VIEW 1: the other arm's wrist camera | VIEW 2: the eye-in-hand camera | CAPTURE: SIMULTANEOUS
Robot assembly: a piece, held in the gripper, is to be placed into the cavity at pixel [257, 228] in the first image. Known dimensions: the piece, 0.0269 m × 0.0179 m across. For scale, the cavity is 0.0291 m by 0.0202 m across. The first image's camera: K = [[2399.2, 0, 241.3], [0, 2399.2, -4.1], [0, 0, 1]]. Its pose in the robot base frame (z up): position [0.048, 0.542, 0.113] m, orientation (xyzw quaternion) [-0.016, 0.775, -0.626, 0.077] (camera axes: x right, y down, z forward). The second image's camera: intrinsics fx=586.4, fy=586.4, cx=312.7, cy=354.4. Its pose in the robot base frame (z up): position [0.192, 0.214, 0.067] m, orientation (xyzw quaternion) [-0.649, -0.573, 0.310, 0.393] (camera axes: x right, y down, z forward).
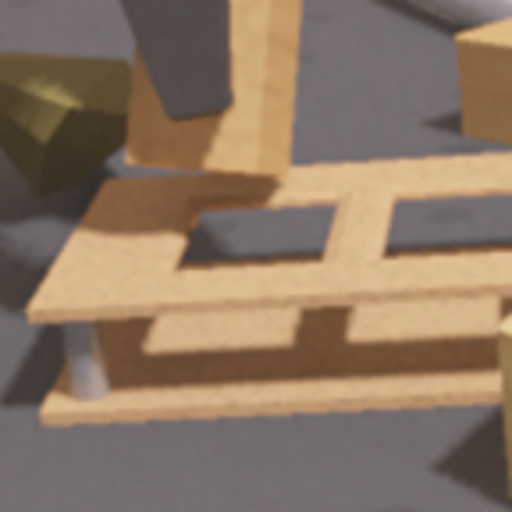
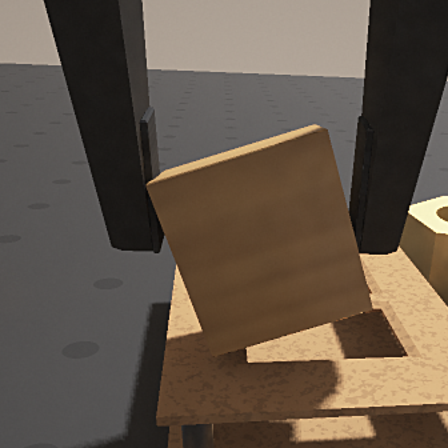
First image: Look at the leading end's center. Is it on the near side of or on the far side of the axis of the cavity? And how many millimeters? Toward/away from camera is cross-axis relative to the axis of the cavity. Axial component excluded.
far side, 8 mm
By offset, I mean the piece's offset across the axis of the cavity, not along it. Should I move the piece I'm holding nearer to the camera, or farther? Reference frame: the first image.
I should move it nearer.
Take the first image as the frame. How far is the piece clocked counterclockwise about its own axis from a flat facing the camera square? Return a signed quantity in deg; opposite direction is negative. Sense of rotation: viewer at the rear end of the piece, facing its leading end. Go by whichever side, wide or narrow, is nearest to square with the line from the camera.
-11
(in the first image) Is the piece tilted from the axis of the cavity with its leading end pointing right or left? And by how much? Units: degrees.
left, 10 degrees
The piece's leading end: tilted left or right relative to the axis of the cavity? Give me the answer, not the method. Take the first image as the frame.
left
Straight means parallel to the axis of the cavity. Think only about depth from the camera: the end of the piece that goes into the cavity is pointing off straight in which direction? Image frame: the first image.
Toward the camera
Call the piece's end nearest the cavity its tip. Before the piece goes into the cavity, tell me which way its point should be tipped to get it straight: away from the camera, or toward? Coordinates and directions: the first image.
Away
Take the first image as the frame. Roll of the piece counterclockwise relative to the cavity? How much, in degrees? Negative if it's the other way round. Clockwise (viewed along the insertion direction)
-3
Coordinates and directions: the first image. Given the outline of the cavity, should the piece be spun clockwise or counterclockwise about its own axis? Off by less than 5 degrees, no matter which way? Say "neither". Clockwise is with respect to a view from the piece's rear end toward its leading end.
neither
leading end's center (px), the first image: (209, 171)
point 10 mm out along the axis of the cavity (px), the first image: (250, 157)
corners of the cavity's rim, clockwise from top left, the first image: (199, 201), (340, 192), (321, 258), (168, 267)
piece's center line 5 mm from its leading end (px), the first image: (212, 135)
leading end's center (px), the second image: (290, 315)
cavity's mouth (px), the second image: (321, 329)
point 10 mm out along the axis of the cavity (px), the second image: (324, 280)
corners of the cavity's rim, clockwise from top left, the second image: (242, 308), (381, 305), (409, 352), (247, 358)
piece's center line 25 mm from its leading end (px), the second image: (244, 172)
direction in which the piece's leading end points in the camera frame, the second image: [0.27, 0.87, 0.40]
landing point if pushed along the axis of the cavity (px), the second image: (289, 348)
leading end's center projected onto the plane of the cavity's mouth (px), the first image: (214, 215)
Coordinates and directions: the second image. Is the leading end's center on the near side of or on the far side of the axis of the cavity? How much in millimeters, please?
near side, 8 mm
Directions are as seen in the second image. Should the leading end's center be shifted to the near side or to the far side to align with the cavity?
far side
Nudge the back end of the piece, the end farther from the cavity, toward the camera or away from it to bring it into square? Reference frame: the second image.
Toward the camera
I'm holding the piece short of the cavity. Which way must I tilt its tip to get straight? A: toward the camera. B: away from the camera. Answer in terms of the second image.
B
